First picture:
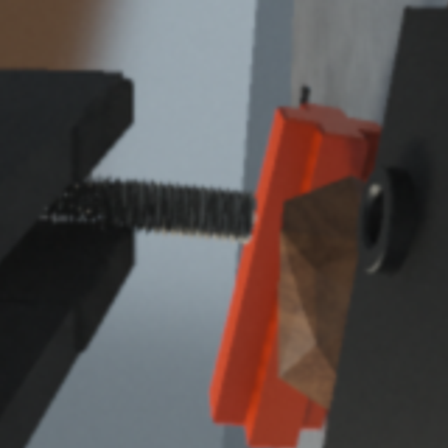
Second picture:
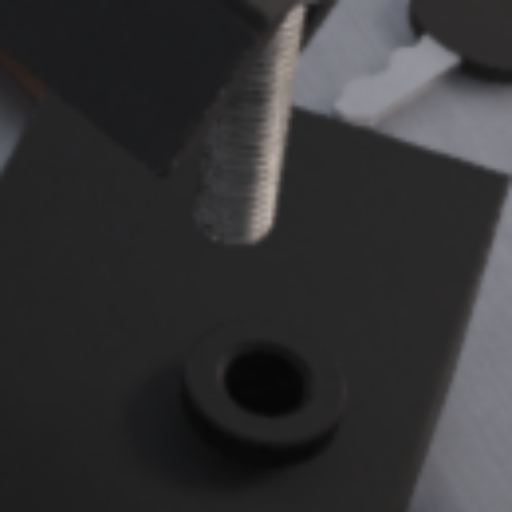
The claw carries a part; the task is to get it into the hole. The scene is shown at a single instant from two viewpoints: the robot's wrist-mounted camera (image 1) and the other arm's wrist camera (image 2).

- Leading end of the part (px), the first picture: (250, 217)
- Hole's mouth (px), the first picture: (372, 217)
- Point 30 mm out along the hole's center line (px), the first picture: (196, 192)
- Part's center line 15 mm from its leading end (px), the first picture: (152, 207)
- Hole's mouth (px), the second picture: (265, 378)
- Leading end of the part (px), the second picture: (232, 218)
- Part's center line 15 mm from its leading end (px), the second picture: (247, 116)
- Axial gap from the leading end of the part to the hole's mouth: 21.9 mm
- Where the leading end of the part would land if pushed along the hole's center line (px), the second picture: (208, 349)
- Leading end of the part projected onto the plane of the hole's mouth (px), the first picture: (383, 235)
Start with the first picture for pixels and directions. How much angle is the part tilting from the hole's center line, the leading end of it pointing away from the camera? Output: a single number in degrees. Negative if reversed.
1
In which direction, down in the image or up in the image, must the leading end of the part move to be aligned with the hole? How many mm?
2.5 mm up
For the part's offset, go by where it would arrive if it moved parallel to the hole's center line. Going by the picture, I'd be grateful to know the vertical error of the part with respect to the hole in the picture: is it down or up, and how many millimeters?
Down, 2.5 mm
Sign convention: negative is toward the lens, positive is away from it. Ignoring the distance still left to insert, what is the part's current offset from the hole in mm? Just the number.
-6.4
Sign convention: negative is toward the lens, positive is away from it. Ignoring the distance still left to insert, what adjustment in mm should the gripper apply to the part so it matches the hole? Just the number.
6.4
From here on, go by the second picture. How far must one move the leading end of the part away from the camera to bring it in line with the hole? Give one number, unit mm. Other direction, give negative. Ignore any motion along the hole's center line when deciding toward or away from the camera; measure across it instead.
-2.2
